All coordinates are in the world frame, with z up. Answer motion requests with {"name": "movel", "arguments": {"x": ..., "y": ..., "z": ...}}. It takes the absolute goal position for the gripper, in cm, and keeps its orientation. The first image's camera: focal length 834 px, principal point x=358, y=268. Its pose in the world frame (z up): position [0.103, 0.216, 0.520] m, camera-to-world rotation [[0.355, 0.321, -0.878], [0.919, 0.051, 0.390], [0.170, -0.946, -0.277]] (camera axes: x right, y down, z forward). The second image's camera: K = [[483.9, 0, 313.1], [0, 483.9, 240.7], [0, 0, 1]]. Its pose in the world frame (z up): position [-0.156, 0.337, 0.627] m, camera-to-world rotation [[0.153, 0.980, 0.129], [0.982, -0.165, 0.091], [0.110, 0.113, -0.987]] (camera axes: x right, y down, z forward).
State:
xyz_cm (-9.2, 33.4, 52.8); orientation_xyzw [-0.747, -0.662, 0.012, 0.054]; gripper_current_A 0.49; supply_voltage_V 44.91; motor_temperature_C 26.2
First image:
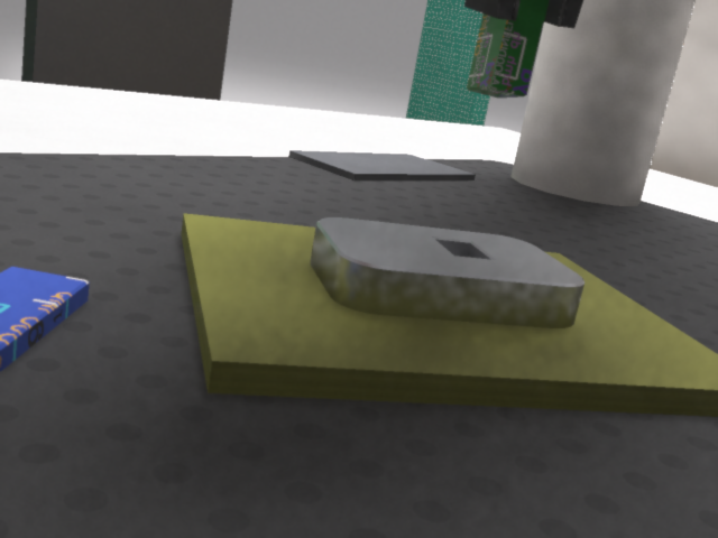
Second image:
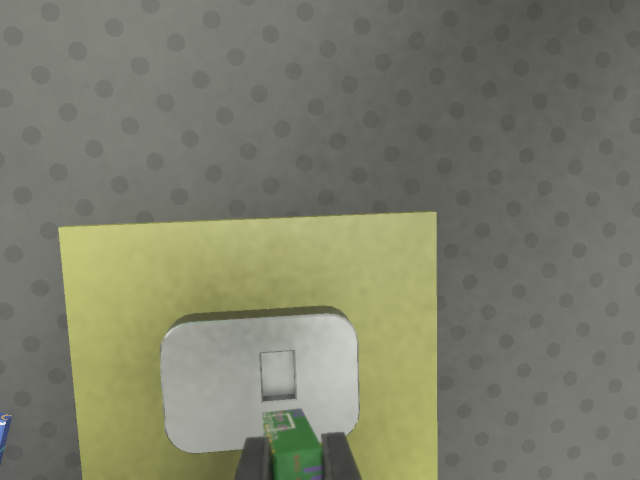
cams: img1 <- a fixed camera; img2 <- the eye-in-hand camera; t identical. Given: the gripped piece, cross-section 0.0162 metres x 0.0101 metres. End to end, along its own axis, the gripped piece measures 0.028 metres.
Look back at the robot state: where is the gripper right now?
(-9.2, 33.4, 52.8)
